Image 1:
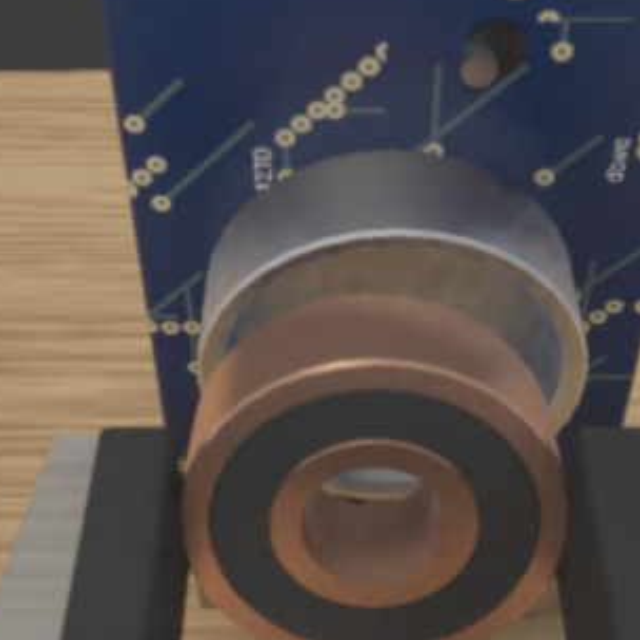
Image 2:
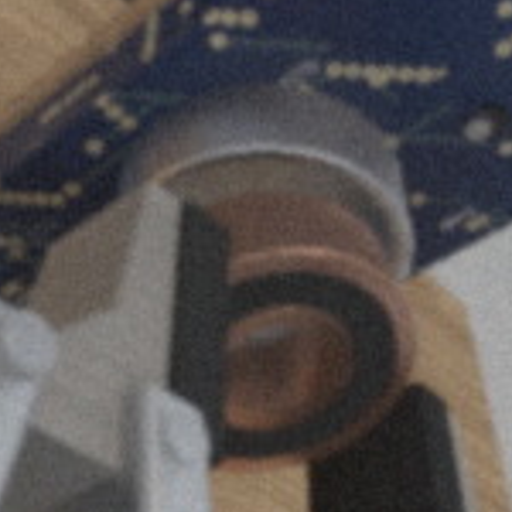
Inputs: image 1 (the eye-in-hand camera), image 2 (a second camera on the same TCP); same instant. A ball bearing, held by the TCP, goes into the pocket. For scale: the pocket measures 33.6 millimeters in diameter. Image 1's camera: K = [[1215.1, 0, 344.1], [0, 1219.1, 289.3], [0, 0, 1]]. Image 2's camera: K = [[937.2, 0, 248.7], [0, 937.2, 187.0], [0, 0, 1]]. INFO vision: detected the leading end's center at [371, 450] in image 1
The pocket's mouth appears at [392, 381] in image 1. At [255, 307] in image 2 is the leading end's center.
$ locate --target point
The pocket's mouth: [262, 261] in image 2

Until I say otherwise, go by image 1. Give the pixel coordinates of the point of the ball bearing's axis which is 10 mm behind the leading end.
[374, 520]
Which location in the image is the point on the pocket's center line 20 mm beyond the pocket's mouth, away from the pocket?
[398, 551]
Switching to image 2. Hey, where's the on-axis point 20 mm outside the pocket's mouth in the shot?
[265, 392]
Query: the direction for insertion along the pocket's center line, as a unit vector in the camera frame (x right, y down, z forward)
[-0.01, -0.68, 0.73]
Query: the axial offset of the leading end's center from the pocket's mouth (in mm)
9.2
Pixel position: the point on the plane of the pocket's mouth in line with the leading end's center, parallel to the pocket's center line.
[255, 250]
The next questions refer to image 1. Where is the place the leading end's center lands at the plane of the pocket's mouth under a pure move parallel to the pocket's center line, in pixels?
[370, 377]
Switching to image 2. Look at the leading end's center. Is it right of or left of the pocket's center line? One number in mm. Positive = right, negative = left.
-0.9
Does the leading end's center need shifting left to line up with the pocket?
No
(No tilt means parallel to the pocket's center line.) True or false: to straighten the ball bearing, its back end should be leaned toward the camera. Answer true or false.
false
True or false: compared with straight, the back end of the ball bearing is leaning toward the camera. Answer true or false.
true
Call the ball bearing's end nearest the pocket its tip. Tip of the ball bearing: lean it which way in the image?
Right
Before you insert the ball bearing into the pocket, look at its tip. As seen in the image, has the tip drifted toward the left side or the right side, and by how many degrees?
The left side, 11 degrees
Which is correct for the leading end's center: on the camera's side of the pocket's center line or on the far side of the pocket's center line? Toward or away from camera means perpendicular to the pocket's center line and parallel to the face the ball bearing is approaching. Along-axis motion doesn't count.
Camera's side
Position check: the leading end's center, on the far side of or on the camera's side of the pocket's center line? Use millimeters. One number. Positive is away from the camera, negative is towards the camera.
-2.0
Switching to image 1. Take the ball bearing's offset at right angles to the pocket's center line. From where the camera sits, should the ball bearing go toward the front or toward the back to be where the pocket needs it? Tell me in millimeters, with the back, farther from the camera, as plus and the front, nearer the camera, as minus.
+0.7 mm
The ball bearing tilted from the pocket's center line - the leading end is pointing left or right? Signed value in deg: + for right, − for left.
0
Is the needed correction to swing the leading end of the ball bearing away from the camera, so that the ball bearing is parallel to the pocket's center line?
No
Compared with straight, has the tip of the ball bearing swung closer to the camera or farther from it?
farther
